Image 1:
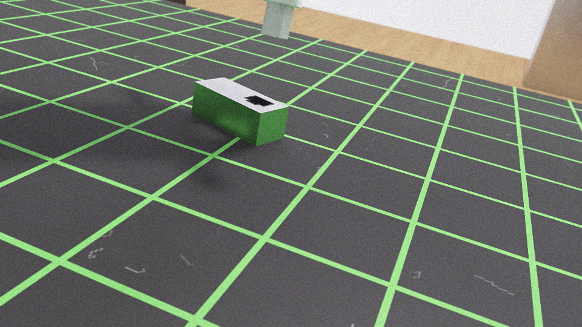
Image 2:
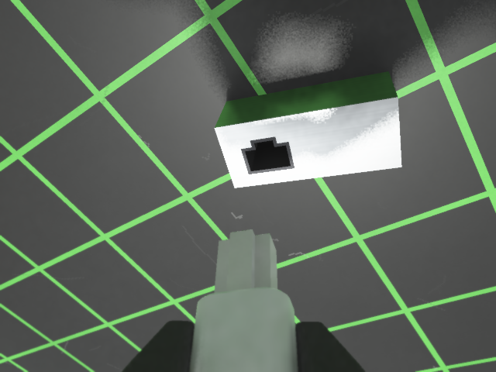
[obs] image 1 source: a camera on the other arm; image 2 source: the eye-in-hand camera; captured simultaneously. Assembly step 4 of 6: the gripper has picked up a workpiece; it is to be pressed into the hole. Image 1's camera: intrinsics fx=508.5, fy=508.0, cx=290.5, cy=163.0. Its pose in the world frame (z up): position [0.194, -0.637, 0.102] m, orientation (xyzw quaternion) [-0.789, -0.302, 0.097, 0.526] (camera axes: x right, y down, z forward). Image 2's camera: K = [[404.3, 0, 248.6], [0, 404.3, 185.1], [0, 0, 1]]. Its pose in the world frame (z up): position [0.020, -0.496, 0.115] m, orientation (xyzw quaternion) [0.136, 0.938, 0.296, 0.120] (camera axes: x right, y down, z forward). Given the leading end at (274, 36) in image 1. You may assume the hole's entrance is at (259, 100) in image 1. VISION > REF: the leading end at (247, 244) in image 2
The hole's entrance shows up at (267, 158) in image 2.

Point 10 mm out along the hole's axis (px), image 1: (262, 81)
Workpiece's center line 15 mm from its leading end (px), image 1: (280, 4)
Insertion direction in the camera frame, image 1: [-0.17, 0.89, 0.43]
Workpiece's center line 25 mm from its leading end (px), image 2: (244, 357)
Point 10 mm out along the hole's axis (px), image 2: (263, 178)
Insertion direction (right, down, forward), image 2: [0.14, -0.59, 0.80]
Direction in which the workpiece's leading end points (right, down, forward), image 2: [0.02, -0.71, 0.70]
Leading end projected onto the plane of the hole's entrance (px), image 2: (264, 165)
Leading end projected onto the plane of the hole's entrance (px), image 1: (264, 101)

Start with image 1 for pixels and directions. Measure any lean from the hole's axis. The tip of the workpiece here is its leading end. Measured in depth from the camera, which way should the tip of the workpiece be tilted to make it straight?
Away from the camera

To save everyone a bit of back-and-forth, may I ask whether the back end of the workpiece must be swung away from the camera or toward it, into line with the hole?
Toward

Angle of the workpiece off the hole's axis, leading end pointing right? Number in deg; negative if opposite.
-3

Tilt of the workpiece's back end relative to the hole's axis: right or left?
Right

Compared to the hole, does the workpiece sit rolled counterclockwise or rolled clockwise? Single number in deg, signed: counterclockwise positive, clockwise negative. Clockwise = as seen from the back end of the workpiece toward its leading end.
0

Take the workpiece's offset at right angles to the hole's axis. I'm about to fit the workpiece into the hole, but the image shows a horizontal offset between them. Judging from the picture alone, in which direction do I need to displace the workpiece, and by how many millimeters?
Left, 2.4 mm.

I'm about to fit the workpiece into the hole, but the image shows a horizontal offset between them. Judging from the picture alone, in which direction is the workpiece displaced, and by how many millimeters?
Right, 2.4 mm.
